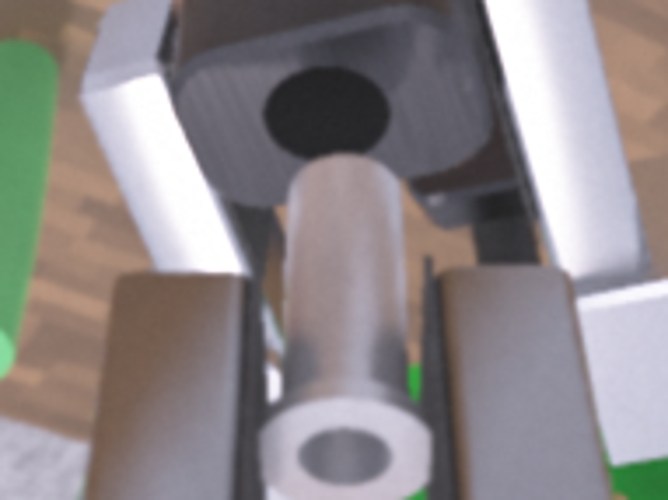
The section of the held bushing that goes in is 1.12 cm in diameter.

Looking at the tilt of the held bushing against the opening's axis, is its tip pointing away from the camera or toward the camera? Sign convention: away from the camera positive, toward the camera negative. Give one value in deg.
+0.2

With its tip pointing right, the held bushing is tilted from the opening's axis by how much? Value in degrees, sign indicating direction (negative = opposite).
+0.4

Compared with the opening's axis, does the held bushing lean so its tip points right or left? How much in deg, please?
0.4° right

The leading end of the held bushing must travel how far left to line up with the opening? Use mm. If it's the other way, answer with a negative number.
+1.9

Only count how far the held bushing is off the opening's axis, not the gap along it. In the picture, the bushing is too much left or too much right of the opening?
Too much right

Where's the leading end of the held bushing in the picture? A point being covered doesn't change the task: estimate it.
[345, 197]

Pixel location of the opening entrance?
[326, 115]

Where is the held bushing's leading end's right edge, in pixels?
[401, 197]

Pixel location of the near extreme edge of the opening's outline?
[326, 65]

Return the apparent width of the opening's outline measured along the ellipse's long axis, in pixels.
128

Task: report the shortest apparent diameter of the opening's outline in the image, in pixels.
97

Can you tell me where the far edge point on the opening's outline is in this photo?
[327, 163]

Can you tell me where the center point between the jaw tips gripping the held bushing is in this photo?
[343, 333]

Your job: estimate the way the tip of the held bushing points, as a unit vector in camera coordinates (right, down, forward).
[0.02, -0.61, 0.79]

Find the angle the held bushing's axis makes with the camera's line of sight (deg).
43.9

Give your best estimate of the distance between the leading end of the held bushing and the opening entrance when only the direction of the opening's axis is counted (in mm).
13.3

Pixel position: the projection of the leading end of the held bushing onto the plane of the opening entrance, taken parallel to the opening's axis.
[344, 110]

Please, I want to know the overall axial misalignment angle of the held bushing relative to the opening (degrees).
0.4
